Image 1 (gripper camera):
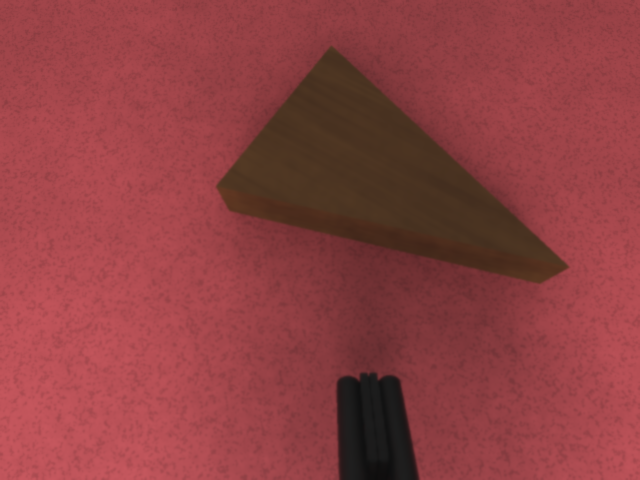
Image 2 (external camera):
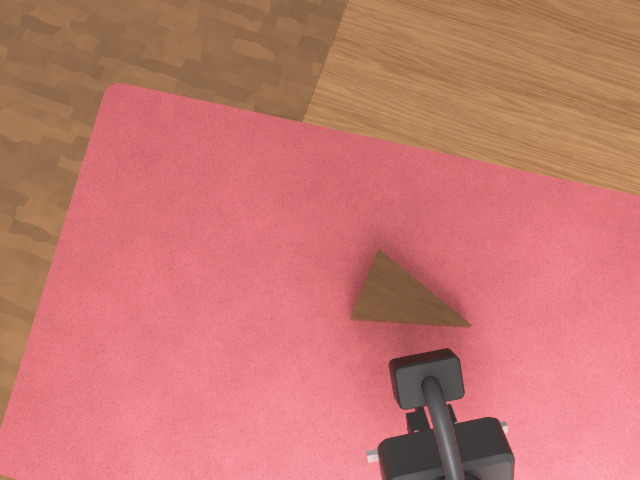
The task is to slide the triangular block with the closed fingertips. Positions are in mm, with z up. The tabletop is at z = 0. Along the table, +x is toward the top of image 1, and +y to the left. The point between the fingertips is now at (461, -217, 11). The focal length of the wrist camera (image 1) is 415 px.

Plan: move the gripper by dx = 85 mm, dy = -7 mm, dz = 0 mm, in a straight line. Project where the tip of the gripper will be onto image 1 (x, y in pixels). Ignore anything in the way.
(377, 141)

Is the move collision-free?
No.
